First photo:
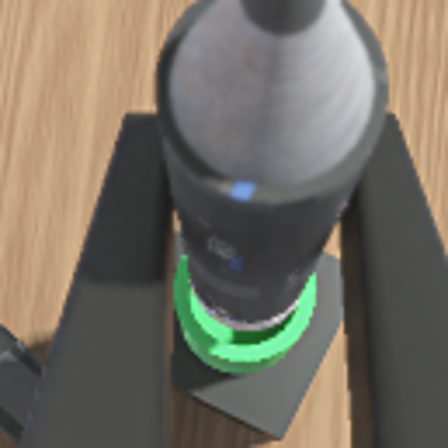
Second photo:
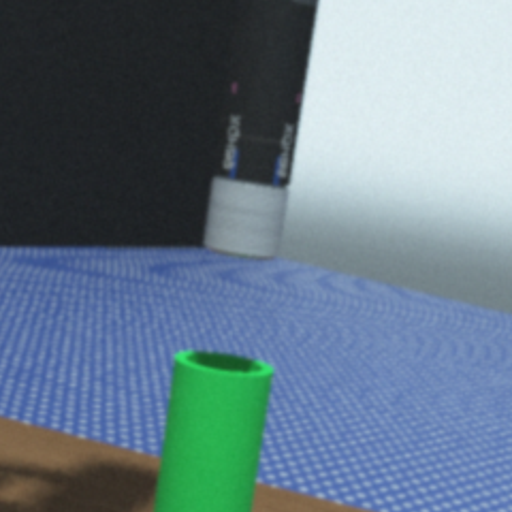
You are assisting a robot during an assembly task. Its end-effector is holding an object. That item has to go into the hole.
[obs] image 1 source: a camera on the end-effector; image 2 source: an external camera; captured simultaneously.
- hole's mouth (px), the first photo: (244, 290)
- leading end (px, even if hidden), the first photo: (247, 274)
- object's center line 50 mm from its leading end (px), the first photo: (254, 224)
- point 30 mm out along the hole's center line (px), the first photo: (247, 269)
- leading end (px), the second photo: (240, 253)
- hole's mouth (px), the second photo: (224, 362)
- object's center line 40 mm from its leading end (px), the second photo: (271, 49)
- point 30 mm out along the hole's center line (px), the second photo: (245, 217)
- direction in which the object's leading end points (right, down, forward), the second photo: [-0.15, 0.96, 0.24]
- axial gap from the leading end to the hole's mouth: 22.7 mm
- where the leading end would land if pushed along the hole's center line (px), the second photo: (224, 363)
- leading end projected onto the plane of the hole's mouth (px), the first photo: (245, 289)
